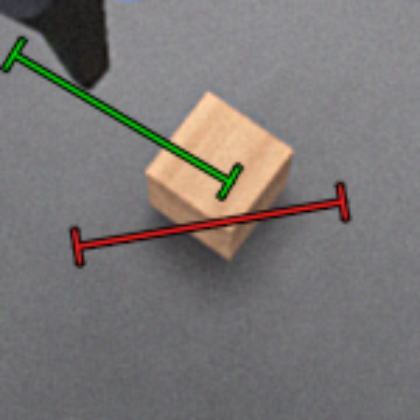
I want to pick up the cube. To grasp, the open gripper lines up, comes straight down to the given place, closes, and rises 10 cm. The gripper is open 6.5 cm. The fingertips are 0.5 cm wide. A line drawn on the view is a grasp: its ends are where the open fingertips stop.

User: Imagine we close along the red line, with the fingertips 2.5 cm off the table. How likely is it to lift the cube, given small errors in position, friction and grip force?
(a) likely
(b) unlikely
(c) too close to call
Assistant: b
